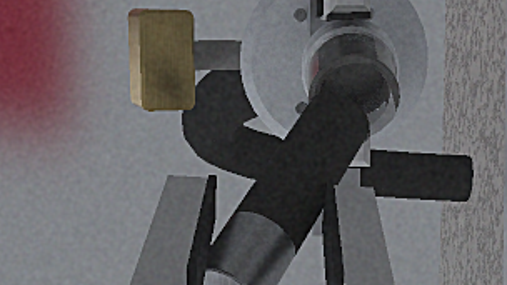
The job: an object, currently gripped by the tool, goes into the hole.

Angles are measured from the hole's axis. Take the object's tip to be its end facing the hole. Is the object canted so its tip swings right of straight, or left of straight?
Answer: Right

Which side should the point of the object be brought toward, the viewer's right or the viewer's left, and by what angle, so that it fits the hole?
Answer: The viewer's left, 29°

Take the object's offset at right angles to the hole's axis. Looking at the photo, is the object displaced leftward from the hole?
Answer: Yes

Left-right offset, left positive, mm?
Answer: 4 mm

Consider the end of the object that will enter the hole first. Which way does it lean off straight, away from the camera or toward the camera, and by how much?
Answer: Toward the camera, 16°

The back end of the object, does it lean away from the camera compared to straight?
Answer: Yes

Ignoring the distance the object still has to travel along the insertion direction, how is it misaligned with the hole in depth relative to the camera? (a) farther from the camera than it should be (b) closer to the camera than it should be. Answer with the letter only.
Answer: b

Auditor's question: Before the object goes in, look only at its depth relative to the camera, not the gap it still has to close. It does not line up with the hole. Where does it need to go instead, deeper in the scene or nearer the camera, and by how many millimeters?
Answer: Deeper in the scene, 5 mm
